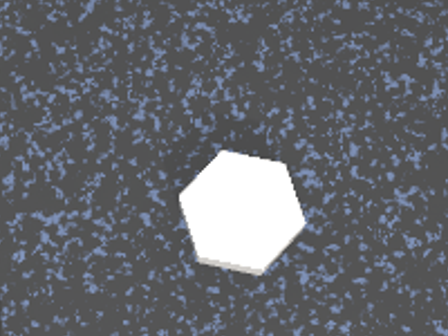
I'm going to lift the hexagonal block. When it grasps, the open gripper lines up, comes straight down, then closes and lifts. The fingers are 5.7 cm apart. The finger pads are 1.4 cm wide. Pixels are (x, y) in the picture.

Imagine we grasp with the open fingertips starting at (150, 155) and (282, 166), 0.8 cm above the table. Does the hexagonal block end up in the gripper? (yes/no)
no
